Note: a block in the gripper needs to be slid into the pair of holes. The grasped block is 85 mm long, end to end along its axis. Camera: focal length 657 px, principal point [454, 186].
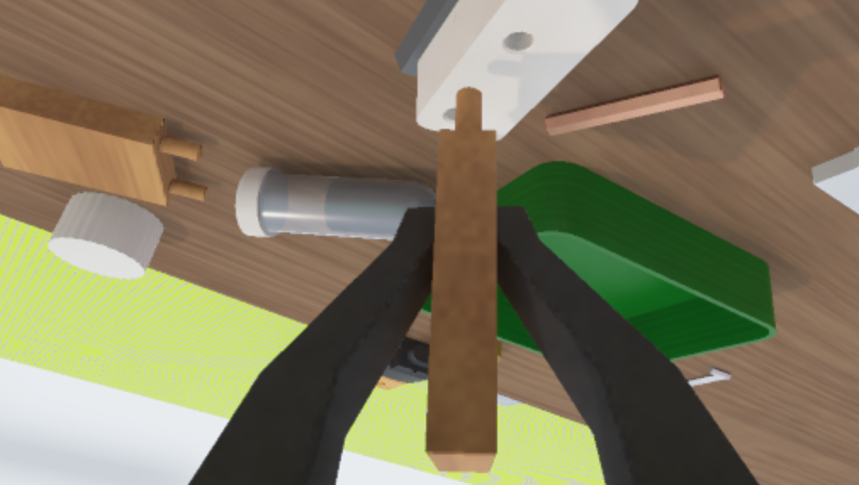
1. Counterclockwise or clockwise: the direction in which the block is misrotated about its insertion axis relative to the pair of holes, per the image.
counterclockwise

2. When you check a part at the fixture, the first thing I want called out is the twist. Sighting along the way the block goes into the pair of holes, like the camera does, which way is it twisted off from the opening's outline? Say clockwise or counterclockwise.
counterclockwise

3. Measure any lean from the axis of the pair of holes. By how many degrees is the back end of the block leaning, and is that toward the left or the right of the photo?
2°, toward the left.

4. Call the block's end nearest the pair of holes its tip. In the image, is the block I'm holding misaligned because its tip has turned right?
Yes

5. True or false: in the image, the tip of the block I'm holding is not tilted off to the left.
True

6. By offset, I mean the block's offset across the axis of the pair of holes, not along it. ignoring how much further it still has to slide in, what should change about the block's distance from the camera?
make it closer

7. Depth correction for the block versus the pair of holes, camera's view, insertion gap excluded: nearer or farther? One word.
nearer

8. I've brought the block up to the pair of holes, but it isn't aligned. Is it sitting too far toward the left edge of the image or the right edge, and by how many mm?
The left edge, 4.8 mm
